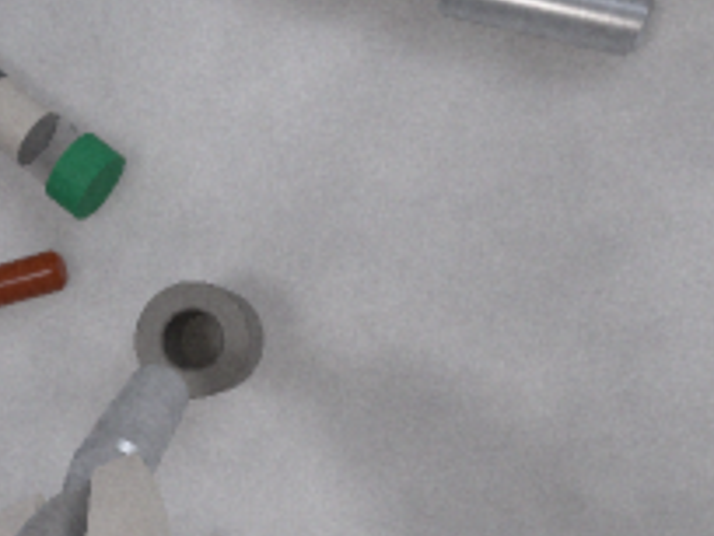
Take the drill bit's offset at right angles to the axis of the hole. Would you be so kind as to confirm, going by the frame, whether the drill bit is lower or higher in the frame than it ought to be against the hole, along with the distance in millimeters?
Lower, 10.7 mm

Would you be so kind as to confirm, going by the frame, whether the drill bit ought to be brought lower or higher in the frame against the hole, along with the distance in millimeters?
Higher, 10.7 mm

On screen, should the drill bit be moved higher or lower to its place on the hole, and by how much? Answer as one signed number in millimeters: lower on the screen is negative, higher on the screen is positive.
+10.7 mm

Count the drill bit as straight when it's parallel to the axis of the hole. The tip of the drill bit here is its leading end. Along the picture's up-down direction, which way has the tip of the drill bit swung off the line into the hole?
Upward

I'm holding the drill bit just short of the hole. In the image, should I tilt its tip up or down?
Down

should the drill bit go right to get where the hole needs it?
yes
